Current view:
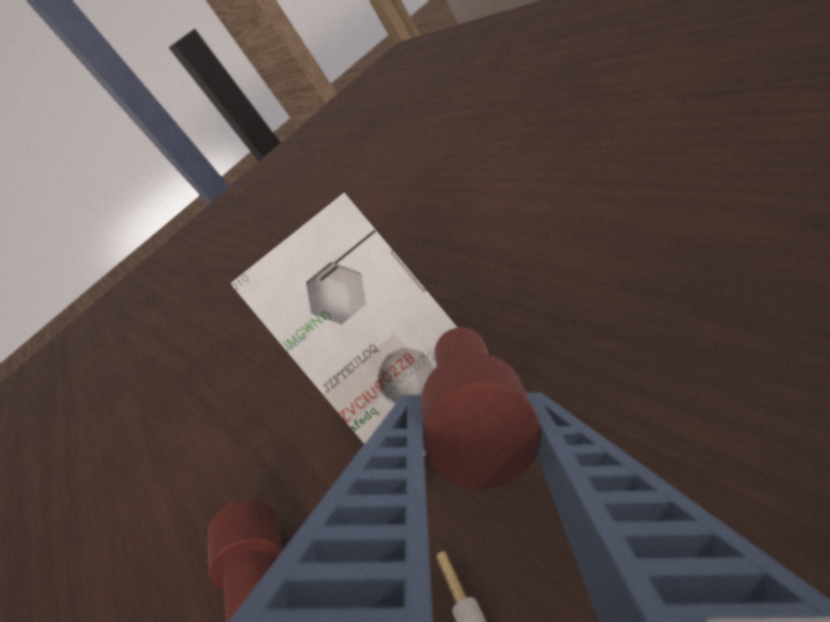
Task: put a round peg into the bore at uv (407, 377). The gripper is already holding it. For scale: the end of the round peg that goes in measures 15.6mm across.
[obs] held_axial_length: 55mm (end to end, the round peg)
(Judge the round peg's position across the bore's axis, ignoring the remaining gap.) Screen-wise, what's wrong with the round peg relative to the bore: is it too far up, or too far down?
It's too far up on the screen.
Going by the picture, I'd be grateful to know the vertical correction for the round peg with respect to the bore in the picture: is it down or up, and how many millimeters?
Down, 10 mm
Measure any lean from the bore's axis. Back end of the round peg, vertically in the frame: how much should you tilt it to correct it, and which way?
19°, up
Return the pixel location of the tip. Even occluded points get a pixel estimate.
(459, 349)
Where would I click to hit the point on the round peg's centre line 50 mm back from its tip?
(478, 427)
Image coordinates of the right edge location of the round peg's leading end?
(478, 350)
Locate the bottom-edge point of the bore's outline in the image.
(407, 406)
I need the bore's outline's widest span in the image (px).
57 px
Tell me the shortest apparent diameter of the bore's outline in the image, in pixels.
56 px
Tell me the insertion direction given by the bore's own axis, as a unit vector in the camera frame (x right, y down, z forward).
[-0.08, 0.07, 0.99]
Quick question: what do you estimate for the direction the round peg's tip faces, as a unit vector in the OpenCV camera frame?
[0.00, -0.25, 0.97]
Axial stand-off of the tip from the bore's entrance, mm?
Hard to tell from nearly end-on: about 12 to 33 mm. A look from the side would settle it.
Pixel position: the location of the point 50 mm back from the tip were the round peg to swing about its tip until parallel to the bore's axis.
(497, 354)
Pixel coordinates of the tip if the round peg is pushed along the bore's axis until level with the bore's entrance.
(447, 348)
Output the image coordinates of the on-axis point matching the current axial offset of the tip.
(413, 383)
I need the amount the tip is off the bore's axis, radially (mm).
17 mm
